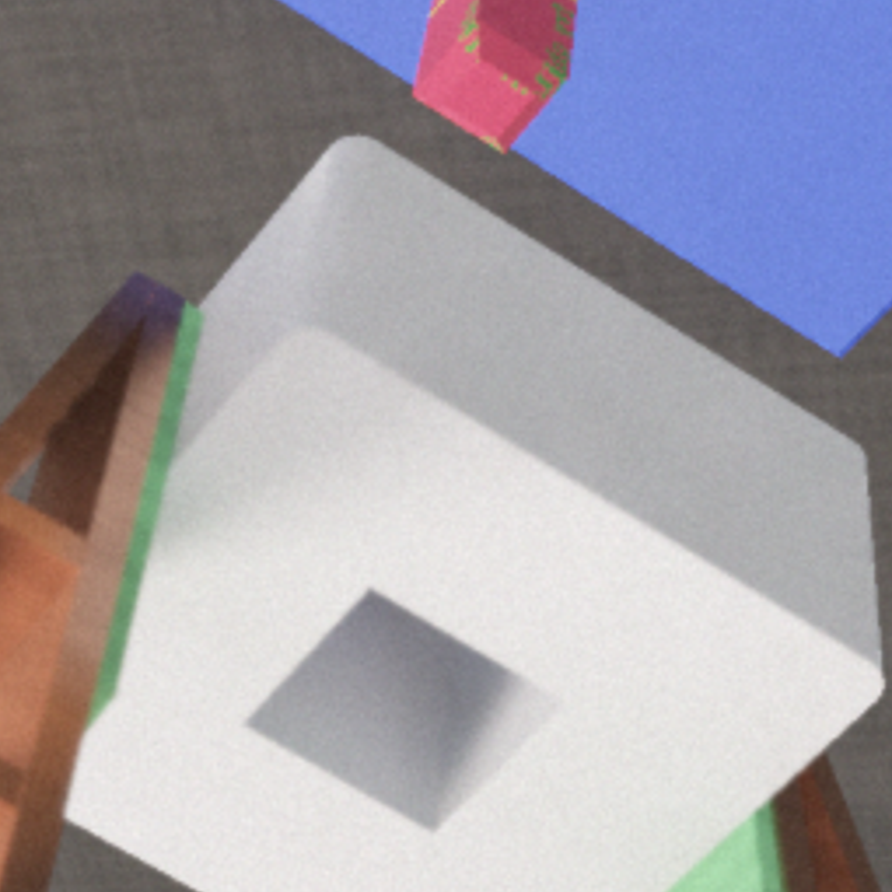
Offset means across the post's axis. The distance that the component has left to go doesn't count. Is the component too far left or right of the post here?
right

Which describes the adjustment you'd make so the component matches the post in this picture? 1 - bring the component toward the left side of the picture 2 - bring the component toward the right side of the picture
1
